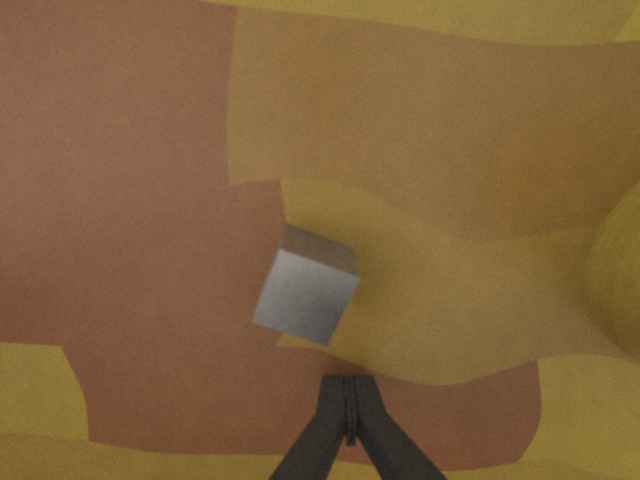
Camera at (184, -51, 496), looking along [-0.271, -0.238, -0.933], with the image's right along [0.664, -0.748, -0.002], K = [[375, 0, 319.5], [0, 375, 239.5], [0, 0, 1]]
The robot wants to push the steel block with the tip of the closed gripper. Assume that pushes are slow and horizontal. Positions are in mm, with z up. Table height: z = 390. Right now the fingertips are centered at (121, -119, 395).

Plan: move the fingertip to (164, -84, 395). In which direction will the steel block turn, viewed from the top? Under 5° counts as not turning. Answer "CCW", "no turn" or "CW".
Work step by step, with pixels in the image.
The push goes from (347, 387) to (358, 232).
In the image, it goes mostly up.
The center of mass is at (306, 282). Projected to the push's height, it's at (306, 274).
The push's line passes right of the center of mass.
Pushing up, right of the center of mass, turns it counterclockwise.
Answer: CCW
